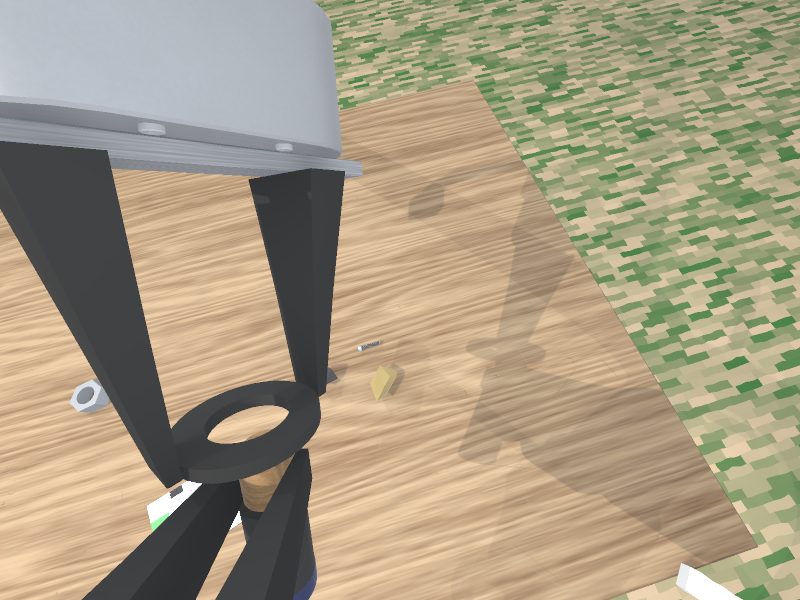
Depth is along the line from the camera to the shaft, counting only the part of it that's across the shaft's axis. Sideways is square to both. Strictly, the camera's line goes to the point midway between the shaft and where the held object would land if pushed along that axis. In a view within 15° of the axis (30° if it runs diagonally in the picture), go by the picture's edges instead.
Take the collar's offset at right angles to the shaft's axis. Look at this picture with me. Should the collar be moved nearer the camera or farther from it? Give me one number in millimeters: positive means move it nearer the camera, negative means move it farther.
+7 mm
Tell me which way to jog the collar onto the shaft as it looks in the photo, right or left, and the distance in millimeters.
Right, 3 millimeters
